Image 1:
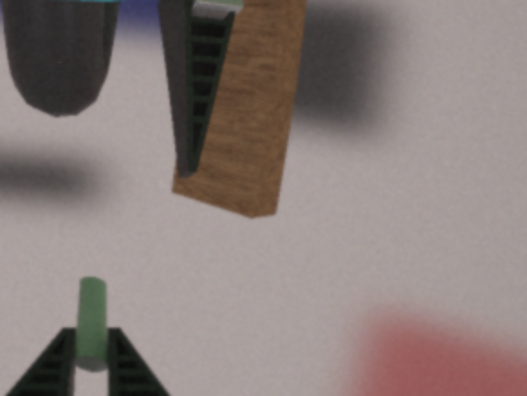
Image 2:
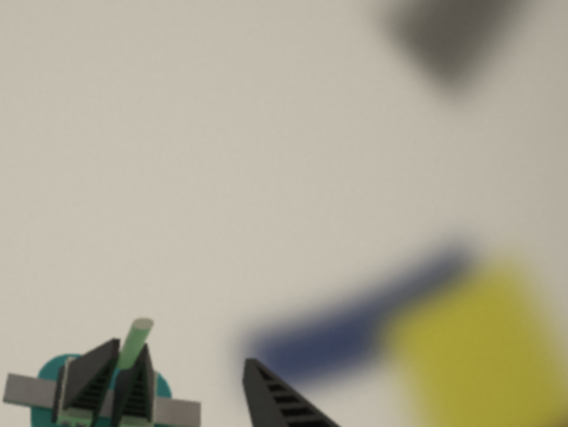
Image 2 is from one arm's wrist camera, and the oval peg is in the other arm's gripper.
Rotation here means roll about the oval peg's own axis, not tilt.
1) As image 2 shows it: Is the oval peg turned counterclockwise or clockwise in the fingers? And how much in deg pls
15 degrees counterclockwise

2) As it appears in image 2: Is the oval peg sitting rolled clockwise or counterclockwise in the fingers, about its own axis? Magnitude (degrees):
15 degrees counterclockwise

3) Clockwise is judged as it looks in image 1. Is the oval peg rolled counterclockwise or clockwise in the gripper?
clockwise

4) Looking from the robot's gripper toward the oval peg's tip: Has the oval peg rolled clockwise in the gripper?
yes
